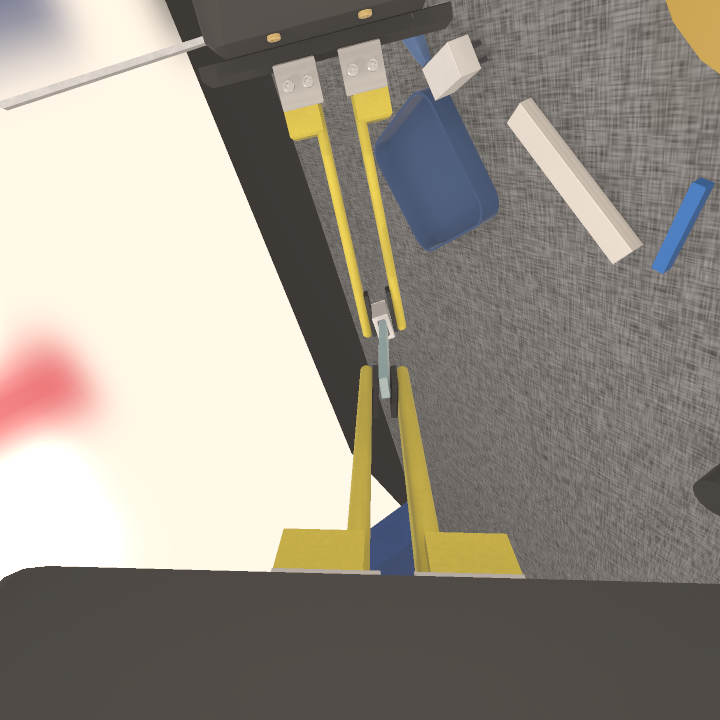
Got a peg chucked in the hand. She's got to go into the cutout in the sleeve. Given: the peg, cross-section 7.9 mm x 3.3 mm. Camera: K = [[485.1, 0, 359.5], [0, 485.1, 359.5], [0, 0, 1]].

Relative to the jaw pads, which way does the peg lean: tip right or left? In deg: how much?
Right, 1°

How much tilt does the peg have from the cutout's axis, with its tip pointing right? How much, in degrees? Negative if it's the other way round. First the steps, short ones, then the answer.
Tip at [383, 328]
50 mm back along its center line: [384, 371]
If it were straight, that would be at [388, 365]
The difference has a component of 5.1 px left
At about 2.73 px/mm, that's 5.1 / 2.73 = 1.9 mm
Its tail end leans asin(1.9 / 50) = 2° that way, so its tip points right
=> 2

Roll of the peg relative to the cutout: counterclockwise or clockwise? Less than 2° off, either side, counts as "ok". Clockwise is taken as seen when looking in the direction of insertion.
Clockwise

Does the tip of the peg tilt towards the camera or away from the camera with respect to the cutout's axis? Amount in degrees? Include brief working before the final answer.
If it were straight, the peg would be seen about 16° from end-on
It's seen about 19° from end-on
Its tail end leans 19 - 16 = 3° away from the camera, so its tip points towards the camera
=> Towards, 3°

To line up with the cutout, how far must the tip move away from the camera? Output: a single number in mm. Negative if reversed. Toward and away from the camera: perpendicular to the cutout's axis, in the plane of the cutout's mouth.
0.0

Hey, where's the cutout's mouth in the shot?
[383, 328]

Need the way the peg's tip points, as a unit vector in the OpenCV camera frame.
[0.04, -0.38, 0.92]

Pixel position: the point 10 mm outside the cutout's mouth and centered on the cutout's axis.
[384, 334]

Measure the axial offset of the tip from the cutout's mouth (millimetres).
0.3 mm
